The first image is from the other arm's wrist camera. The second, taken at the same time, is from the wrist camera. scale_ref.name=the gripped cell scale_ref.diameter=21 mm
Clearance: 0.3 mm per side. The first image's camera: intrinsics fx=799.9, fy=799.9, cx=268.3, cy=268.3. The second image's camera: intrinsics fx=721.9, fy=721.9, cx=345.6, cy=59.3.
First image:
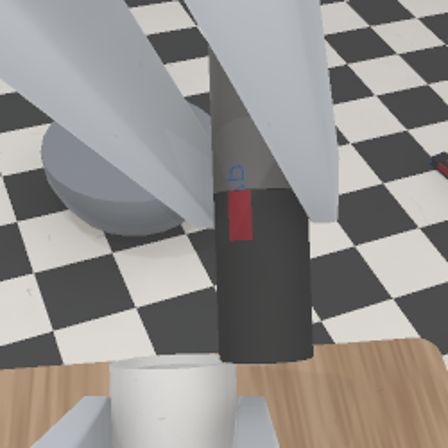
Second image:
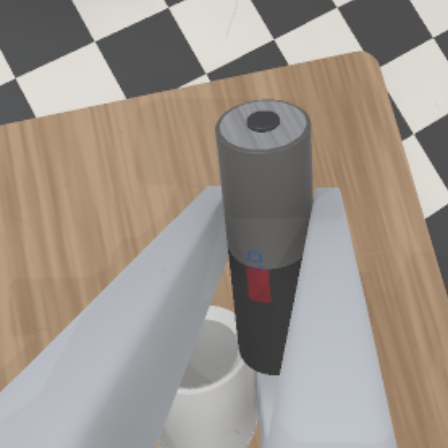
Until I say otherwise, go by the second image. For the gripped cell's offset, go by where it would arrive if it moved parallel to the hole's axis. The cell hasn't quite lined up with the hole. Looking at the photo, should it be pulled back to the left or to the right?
It should be pulled back to the left.

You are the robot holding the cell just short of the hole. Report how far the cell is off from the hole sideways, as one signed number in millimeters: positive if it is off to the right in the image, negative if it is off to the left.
+21.2 mm

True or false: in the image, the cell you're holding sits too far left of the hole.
False
